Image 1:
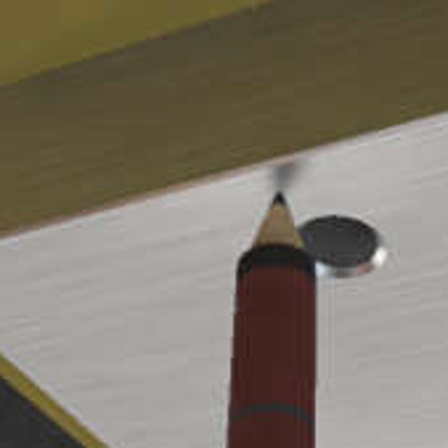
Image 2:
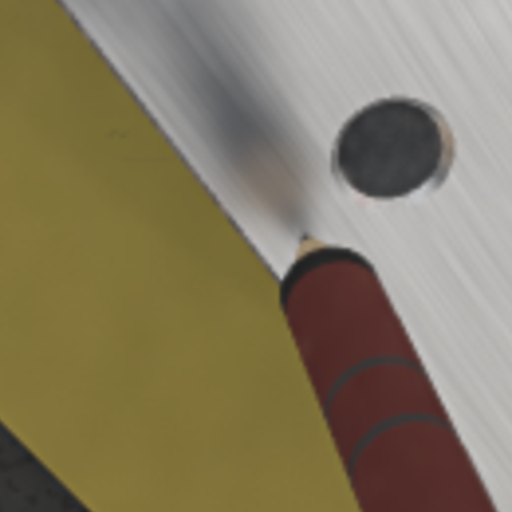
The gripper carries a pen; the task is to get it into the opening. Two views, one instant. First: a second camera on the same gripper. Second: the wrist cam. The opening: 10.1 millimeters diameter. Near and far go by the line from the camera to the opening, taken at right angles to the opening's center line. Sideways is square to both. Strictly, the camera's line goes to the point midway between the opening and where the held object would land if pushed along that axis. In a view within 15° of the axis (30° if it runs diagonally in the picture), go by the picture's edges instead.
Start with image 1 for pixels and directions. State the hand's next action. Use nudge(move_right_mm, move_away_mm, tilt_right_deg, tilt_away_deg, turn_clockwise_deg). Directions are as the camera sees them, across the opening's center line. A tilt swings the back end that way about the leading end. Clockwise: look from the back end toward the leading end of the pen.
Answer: nudge(7.5, 8.5, -4, 3, 0)
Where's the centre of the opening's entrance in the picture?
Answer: (337, 248)
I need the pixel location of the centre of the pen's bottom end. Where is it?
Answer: (279, 194)
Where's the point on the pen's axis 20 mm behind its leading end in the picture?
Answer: (275, 328)
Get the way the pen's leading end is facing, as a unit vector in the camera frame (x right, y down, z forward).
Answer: [-0.05, -0.82, 0.57]
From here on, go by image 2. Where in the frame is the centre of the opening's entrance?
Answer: (393, 155)
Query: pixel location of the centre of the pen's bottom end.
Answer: (306, 238)
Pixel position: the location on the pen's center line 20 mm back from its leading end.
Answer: (348, 333)
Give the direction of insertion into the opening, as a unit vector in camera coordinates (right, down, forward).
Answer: [-0.40, -0.48, 0.78]
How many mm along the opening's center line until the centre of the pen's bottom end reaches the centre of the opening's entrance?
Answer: 0.2 mm
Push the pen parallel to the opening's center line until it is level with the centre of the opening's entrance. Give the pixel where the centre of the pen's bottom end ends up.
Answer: (305, 238)
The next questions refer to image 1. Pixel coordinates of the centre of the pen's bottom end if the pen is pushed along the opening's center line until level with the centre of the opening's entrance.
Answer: (279, 193)
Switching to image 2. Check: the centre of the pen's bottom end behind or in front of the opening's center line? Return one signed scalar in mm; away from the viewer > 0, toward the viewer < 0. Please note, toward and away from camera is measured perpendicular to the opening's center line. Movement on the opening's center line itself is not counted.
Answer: +3.3
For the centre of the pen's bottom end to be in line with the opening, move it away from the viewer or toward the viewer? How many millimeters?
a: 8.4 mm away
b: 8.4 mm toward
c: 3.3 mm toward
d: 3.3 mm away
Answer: c
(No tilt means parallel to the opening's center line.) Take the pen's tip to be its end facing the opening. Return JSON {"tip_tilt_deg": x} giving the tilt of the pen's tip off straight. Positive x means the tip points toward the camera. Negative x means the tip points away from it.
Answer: {"tip_tilt_deg": -5}
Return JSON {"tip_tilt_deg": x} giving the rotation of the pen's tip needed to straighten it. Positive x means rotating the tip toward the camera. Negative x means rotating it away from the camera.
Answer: {"tip_tilt_deg": 5}
